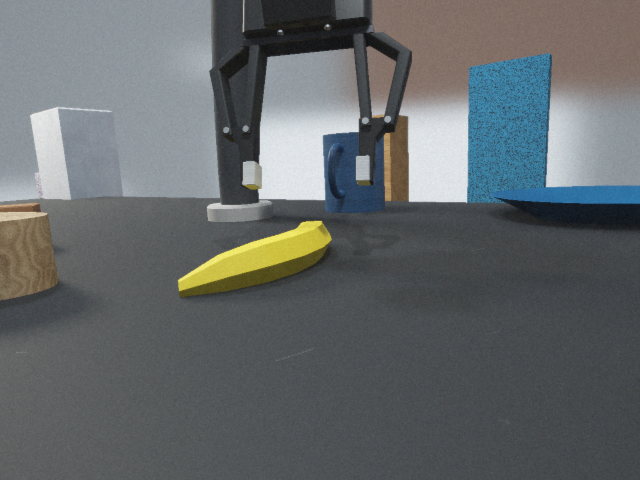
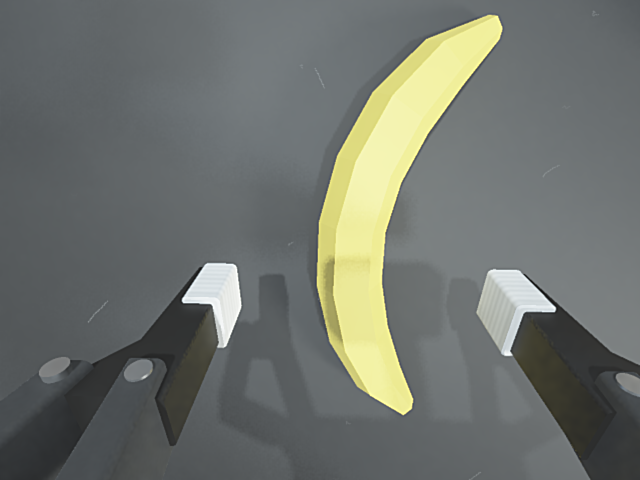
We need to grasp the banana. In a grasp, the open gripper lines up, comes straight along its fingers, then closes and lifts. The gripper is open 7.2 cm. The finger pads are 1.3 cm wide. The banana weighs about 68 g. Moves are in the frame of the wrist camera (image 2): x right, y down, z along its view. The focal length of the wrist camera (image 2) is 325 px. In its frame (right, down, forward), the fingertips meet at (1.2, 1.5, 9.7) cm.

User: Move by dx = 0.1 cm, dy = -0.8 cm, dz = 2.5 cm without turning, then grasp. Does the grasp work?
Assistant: No.

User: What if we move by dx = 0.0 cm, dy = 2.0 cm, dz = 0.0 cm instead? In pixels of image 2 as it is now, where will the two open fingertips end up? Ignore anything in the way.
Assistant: (239, 354) and (481, 360)

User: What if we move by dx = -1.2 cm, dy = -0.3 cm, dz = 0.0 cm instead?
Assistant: (200, 277) and (442, 282)

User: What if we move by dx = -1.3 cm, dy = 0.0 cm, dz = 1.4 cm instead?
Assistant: (213, 280) and (423, 285)
